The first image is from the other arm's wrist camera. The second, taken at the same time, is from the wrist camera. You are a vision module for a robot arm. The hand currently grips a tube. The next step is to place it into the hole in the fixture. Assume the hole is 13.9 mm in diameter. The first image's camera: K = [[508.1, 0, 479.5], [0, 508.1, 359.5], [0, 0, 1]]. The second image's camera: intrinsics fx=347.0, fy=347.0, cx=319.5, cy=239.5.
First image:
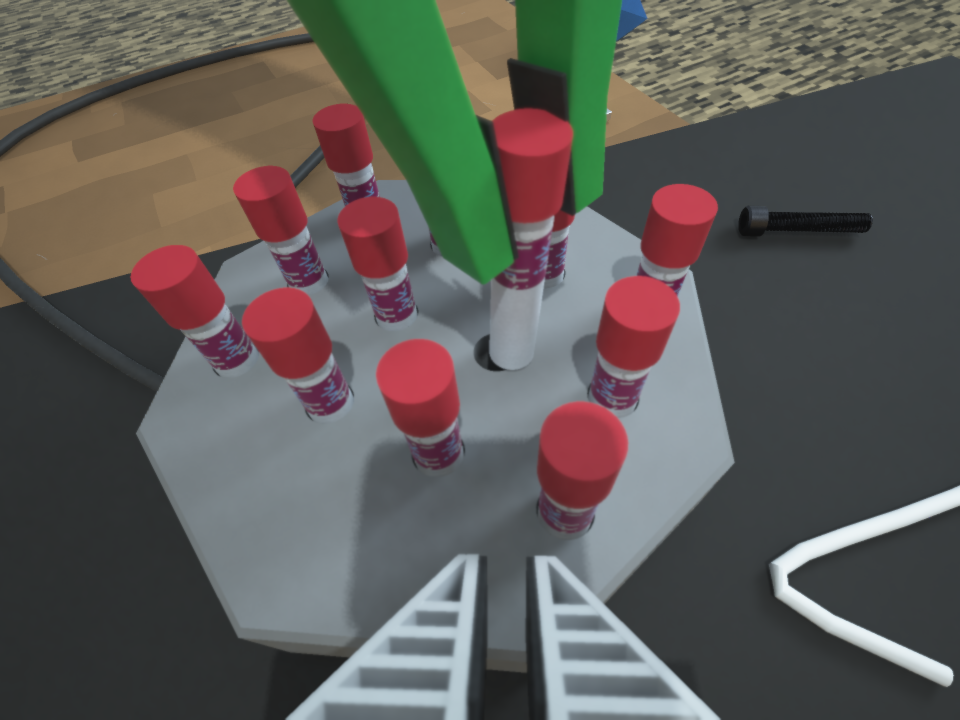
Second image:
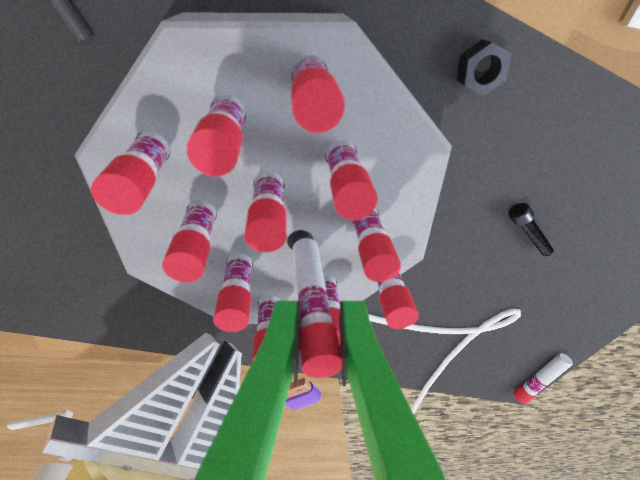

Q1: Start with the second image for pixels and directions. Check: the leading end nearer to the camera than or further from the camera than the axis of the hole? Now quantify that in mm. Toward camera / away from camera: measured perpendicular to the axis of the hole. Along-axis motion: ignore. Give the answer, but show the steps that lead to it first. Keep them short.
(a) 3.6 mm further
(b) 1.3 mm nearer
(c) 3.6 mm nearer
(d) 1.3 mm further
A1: The second image: leading end at (305, 246), hole at (300, 241)
The first image: leading end at (511, 353), hole at (497, 351)
Let g be the gap along the axis, d the offset away from the second image's camera, and s the offset to the right in the second image
s ≈ 2.3 mm
In the second image it looks 3.1 mm out along the axis: 0.61 g + 0.79 d - 0.01 s = 3.1
In the first image it looks -0.7 mm out along the axis: 0.59 g - 0.6 d + 0.54 s = -0.7
Solving: g = 0.4 mm, d = 3.6 mm
Final answer: a
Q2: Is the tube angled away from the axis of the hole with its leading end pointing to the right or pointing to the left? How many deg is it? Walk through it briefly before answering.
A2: Leading end at (305, 246)
50 mm back along its center line: (316, 326)
If it were straight, that would be at (311, 324)
The difference has a component of 5.2 px to the right
At about 2.47 px/mm, that's 5.2 / 2.47 = 2.1 mm
Its tail end leans asin(2.1 / 50) = 2° that way, so its leading end points to the left
Final answer: 2° left
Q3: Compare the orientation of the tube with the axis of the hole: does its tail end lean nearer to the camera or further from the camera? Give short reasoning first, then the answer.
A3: If it were straight, the tube would be seen about 39° from end-on
It's seen about 41° from end-on
Its tail end leans 41 - 39 = 2° further from the camera, so its leading end points nearer to the camera
Final answer: further
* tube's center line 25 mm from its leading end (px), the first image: (516, 294)
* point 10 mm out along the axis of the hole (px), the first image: (496, 330)
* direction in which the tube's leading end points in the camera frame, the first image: [0.00, 0.58, 0.82]
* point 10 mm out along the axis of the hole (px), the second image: (301, 253)
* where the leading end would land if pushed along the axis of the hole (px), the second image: (305, 246)
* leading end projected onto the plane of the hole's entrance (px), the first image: (511, 354)
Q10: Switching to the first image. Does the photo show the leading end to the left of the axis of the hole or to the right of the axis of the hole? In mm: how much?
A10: 4.2 mm right
